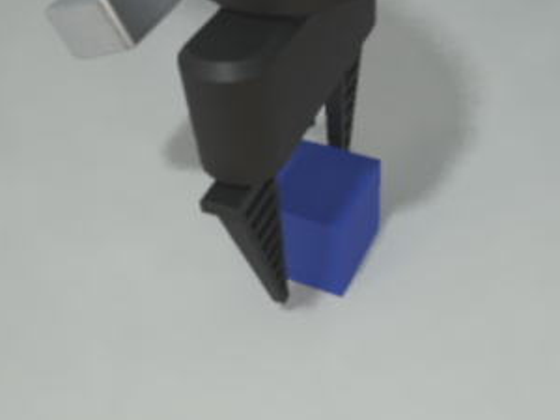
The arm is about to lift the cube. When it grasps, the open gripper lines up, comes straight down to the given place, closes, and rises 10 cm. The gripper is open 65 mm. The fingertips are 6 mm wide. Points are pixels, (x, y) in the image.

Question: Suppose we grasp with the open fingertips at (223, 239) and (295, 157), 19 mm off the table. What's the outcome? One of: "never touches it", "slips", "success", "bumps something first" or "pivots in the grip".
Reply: never touches it
